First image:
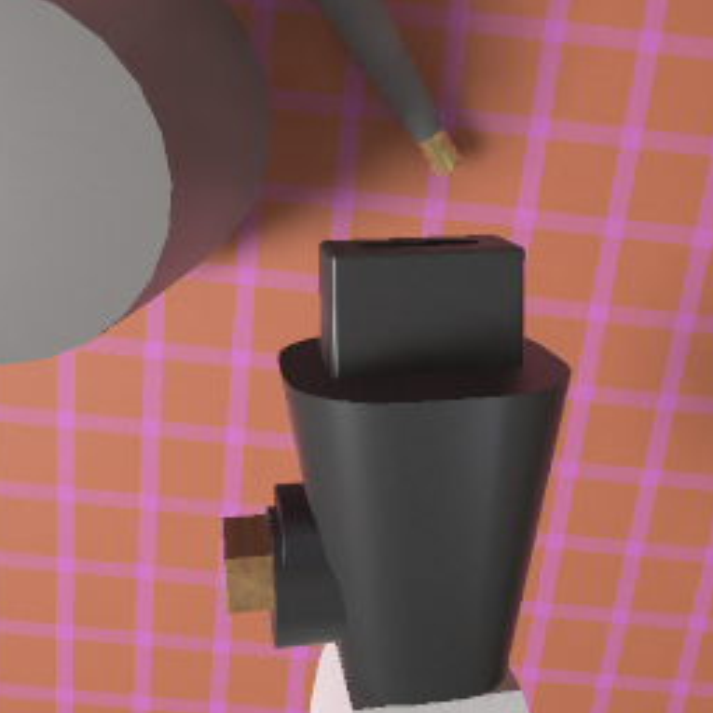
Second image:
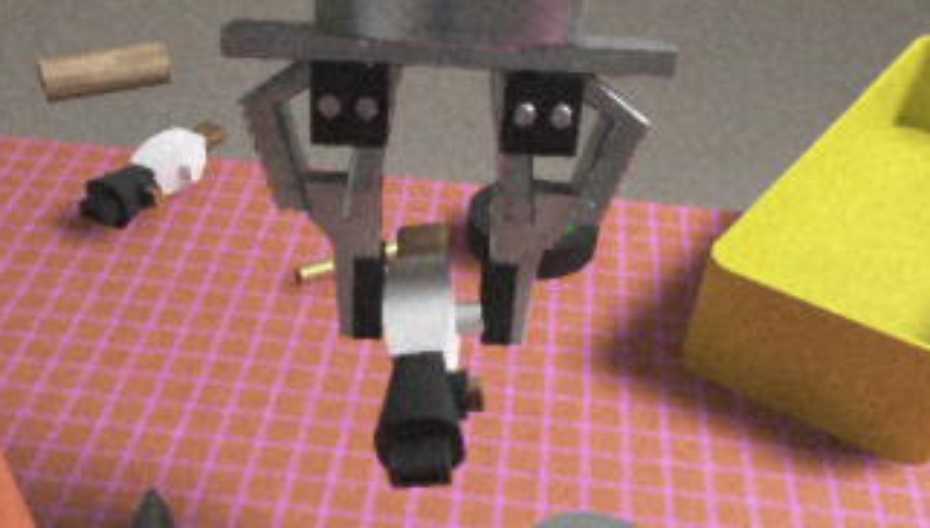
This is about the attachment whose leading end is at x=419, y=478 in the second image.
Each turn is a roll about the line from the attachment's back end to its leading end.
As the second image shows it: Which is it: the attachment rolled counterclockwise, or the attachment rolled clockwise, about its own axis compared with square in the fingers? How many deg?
Counterclockwise, 11 degrees

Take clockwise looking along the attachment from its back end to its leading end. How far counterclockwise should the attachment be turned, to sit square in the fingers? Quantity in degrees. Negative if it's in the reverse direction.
+11

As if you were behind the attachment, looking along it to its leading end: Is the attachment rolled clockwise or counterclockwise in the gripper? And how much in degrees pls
Clockwise, 11 degrees

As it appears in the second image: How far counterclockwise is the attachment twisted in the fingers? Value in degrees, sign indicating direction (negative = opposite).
+11
